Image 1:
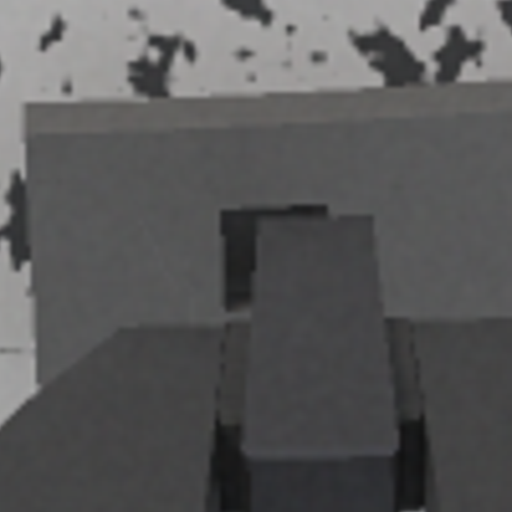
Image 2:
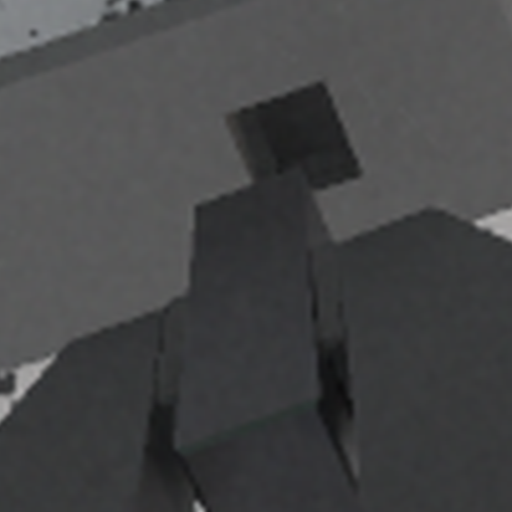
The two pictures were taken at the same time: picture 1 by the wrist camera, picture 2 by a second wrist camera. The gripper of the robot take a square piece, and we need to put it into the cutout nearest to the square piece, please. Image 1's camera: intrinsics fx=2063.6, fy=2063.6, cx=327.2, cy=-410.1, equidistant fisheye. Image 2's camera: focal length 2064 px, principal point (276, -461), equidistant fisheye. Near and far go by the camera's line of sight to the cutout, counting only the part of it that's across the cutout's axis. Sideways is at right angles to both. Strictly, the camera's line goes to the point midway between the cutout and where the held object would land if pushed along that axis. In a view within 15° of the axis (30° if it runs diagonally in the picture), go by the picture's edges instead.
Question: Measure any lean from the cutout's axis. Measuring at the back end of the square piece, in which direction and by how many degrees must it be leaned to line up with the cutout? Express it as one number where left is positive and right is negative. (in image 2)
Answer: +6°
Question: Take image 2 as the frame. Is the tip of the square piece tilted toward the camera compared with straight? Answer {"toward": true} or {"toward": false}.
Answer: {"toward": false}
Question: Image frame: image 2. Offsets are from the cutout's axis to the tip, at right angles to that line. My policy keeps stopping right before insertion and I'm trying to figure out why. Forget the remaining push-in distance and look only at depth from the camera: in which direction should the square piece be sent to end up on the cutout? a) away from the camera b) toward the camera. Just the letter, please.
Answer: b
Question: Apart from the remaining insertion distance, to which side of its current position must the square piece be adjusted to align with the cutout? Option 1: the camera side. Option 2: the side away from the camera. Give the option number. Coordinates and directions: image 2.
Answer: 1
